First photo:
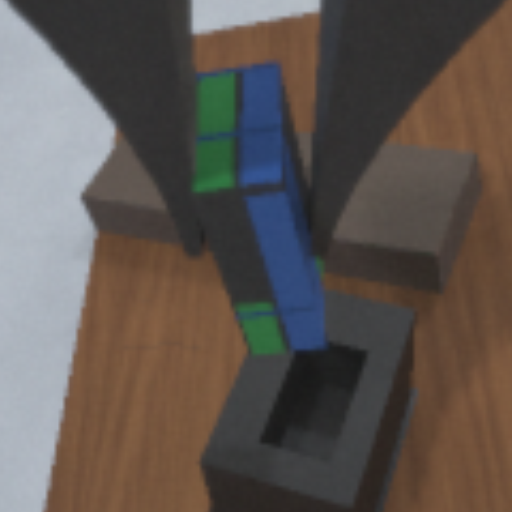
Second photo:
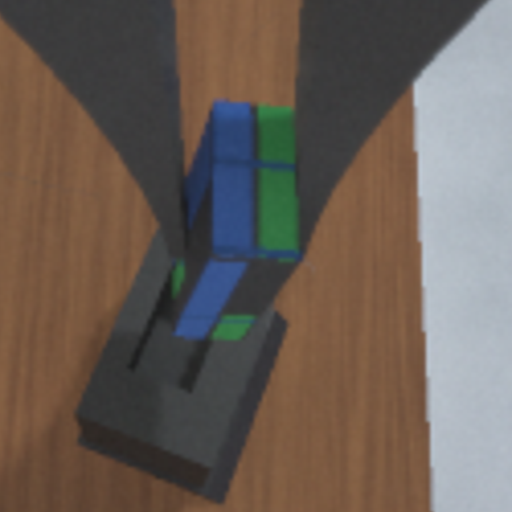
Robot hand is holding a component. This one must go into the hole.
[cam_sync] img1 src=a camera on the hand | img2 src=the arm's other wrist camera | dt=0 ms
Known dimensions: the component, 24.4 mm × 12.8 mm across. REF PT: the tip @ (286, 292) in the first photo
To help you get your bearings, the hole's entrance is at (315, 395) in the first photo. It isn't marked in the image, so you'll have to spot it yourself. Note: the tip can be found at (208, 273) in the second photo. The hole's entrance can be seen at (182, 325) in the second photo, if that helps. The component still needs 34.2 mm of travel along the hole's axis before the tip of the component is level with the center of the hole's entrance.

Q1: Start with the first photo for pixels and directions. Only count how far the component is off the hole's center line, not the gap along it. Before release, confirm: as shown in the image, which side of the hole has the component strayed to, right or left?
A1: Left

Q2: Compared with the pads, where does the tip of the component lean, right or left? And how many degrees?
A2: right, 11.3°

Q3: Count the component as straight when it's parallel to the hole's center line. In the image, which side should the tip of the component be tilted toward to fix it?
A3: Left

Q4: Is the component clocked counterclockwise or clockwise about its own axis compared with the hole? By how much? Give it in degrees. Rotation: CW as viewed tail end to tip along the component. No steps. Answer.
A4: counterclockwise, 20.5°

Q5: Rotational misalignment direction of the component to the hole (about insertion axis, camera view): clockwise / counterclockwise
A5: counterclockwise
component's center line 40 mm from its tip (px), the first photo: (238, 128)
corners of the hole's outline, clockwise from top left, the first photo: (302, 334), (369, 351), (330, 462), (258, 441)
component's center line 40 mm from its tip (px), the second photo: (255, 181)
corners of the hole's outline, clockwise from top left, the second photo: (174, 260), (235, 283), (191, 393), (127, 368)
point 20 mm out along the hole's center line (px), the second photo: (186, 296)
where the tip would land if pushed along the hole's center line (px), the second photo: (198, 325)
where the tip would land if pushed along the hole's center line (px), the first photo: (298, 396)
